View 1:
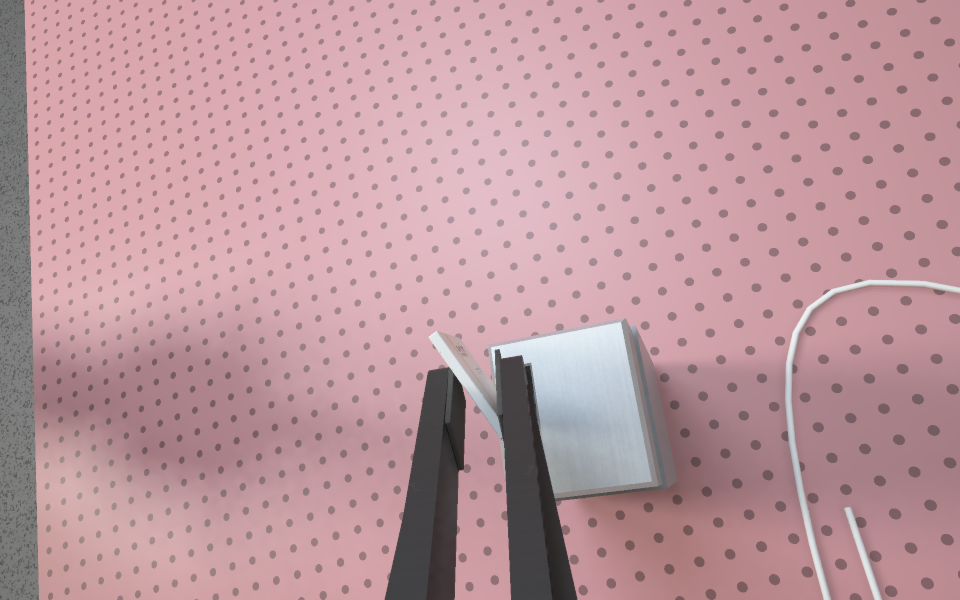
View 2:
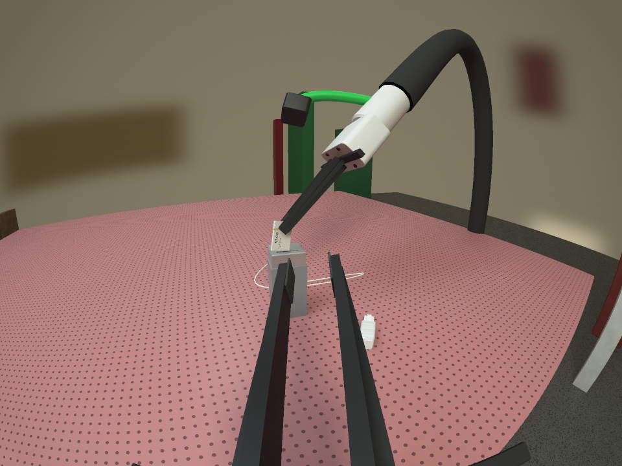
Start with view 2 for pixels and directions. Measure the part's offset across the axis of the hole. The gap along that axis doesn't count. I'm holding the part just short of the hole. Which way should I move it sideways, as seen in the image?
Right.

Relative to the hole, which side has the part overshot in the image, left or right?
Left

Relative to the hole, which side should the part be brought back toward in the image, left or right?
Right

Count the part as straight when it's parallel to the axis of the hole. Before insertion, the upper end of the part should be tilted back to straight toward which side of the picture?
Left

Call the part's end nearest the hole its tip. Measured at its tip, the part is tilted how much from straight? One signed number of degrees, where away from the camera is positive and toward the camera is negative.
-13°

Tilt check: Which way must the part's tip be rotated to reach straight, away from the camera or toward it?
The tip must be rotated 13° away from the camera.

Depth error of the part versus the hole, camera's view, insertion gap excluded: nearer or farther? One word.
nearer

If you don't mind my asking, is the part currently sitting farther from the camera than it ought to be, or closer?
closer

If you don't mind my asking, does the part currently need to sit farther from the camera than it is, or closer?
farther
